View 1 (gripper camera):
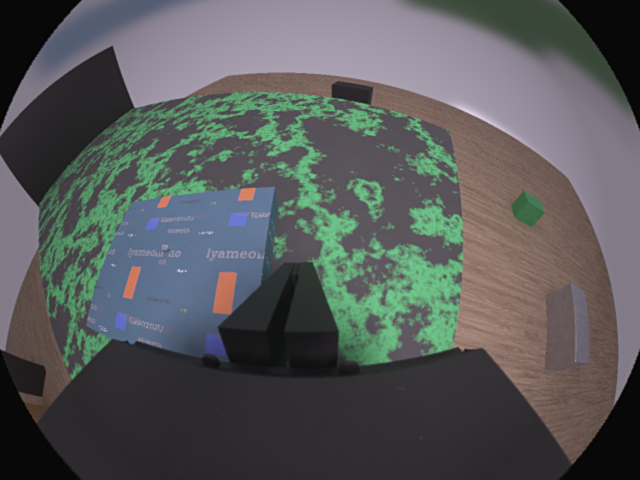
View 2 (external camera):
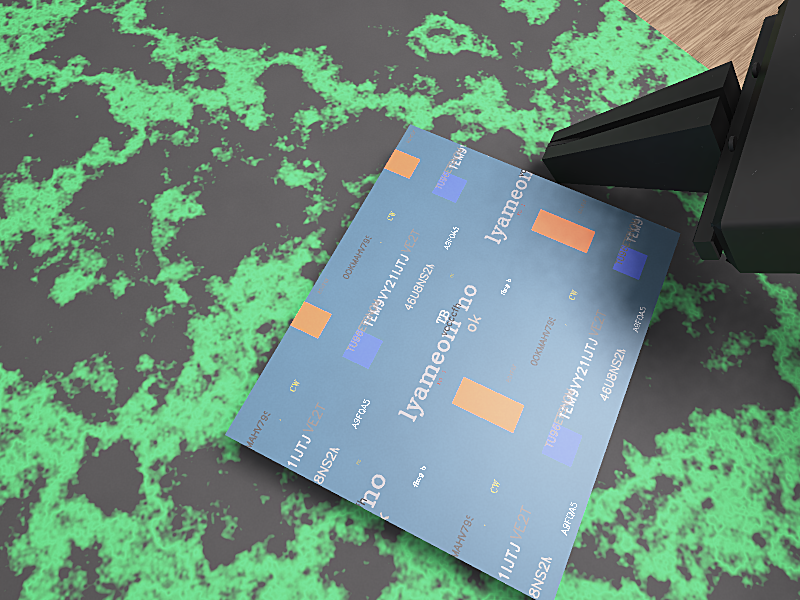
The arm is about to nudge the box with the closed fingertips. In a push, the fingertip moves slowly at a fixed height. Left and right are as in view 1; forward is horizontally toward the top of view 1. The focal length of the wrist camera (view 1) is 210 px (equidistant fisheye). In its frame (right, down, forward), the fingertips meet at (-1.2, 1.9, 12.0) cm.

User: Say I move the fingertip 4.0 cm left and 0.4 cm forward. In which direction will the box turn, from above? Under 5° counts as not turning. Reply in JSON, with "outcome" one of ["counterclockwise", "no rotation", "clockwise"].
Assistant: {"outcome": "no rotation"}

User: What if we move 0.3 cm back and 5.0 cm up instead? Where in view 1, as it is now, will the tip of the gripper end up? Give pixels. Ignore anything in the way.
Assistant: (287, 224)

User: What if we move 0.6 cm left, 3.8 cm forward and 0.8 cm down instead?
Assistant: (294, 228)
